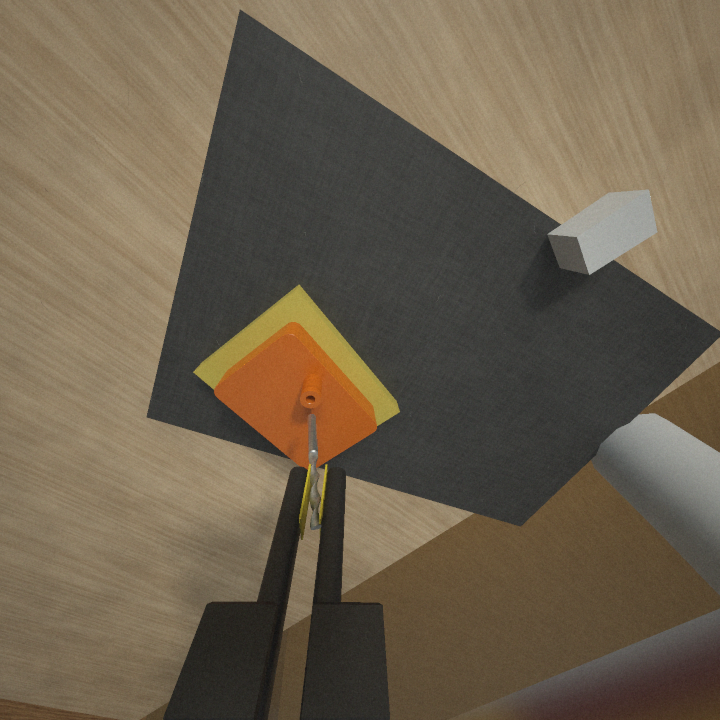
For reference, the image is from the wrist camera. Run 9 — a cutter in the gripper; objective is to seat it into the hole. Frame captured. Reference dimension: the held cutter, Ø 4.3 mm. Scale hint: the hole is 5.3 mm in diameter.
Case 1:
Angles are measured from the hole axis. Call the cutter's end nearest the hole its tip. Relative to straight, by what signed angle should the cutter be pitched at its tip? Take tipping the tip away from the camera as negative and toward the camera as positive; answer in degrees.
+1.7°
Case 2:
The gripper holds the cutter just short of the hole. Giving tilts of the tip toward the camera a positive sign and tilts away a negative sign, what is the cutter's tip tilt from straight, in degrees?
-1.7°
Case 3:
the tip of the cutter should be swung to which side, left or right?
right
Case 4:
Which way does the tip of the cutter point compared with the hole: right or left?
Left
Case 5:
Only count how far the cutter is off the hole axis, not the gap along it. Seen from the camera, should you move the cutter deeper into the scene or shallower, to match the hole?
Shallower
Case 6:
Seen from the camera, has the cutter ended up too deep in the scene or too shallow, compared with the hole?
Too deep
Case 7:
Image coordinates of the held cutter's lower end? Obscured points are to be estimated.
(311, 416)
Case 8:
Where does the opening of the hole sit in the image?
(310, 399)
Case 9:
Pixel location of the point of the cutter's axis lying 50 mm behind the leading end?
(315, 494)
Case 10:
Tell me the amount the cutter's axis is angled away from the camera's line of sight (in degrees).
36.0°
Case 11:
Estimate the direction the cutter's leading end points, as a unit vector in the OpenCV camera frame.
[-0.17, -0.43, 0.89]
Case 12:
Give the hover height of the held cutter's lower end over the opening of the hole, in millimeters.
13 mm
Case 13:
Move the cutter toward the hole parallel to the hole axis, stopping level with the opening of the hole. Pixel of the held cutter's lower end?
(313, 402)
